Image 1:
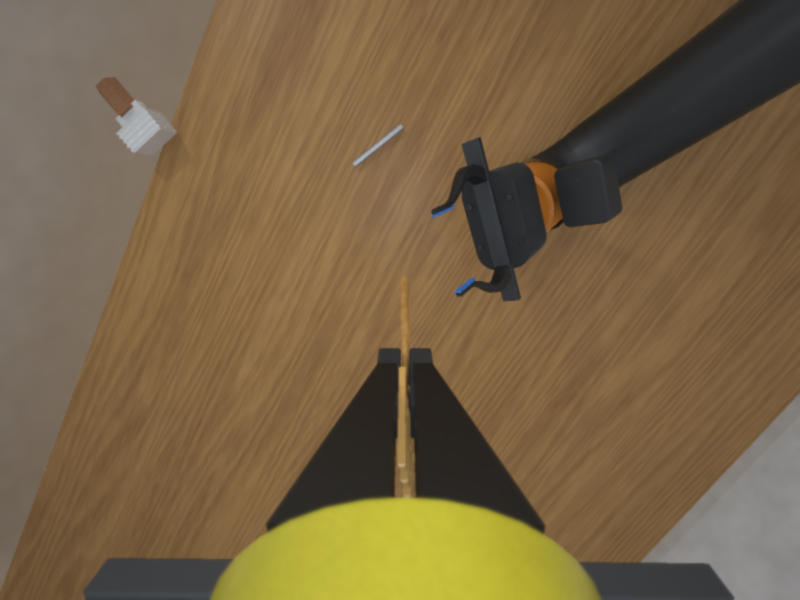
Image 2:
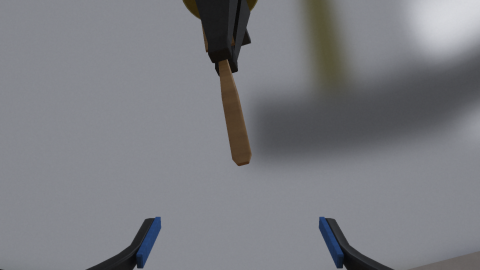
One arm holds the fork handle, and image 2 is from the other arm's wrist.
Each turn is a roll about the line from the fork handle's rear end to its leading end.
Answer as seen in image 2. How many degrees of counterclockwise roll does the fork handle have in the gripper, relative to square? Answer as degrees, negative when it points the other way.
-7
